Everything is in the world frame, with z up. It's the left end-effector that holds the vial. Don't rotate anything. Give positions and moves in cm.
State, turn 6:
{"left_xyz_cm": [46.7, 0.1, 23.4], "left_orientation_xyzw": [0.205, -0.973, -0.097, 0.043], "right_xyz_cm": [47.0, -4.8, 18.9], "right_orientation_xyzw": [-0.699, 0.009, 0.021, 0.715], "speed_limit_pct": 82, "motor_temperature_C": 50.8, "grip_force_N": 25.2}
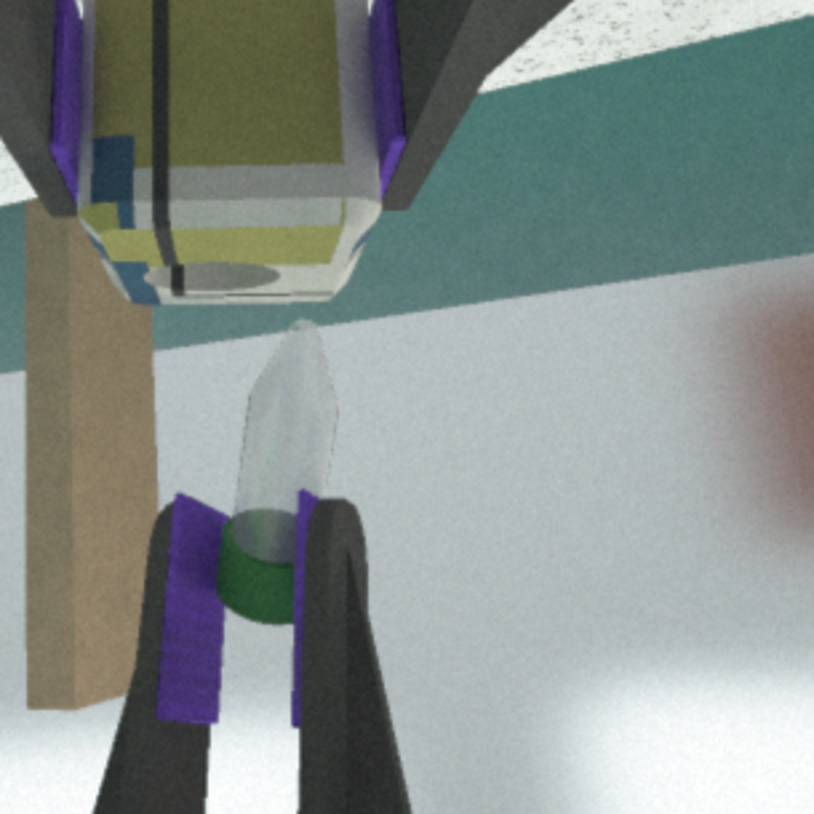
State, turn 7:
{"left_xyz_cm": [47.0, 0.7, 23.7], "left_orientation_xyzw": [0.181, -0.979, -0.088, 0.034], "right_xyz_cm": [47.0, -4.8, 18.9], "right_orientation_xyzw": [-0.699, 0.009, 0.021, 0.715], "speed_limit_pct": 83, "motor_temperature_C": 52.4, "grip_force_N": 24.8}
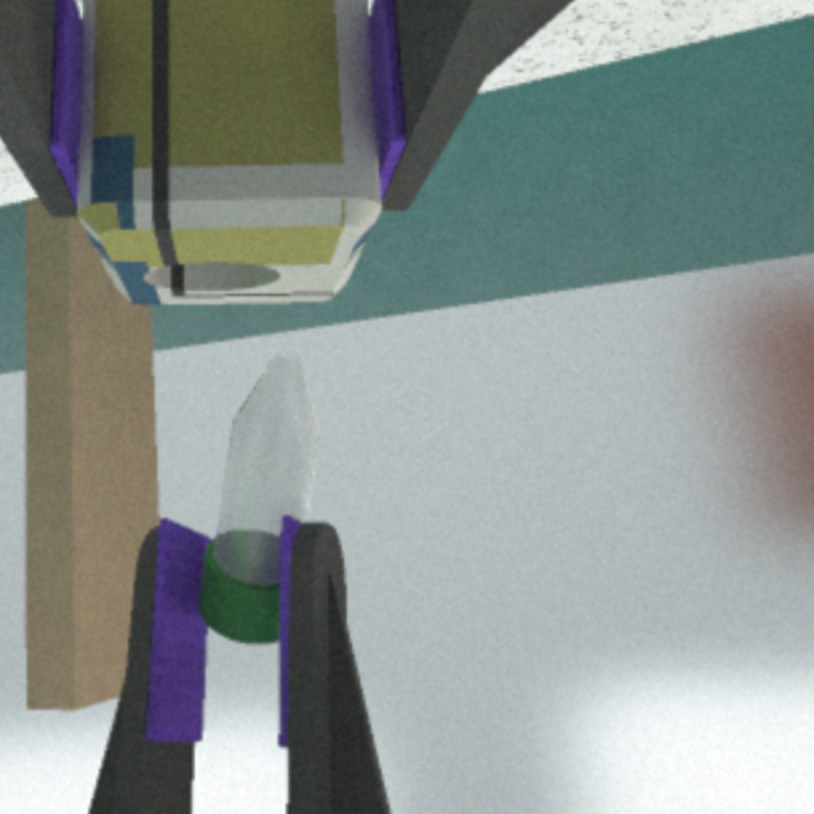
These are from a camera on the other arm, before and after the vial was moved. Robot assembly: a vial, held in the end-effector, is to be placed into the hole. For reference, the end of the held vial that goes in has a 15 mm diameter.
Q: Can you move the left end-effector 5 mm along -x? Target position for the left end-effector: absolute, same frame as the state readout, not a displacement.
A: [46.5, 0.7, 23.7]
